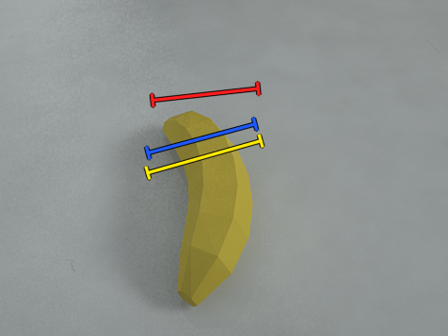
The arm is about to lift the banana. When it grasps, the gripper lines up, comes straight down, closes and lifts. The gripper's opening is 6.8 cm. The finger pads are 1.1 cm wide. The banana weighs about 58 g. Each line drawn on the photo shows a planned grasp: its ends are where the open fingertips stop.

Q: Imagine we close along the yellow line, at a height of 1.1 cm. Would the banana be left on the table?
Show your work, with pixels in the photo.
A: Open fingertips: (147, 172) and (260, 140)
Way in: clear.
The fingers overlap it by 1.7 cm from their tips.
Width at the pads: 3.1 cm
Once gripped, the pads press on it head-on.
Weight: about 58 g
Center of mass: (208, 181), 1.8 cm horizontally from the middle of where it's gripped
The pads can hold that.
Answer: No.
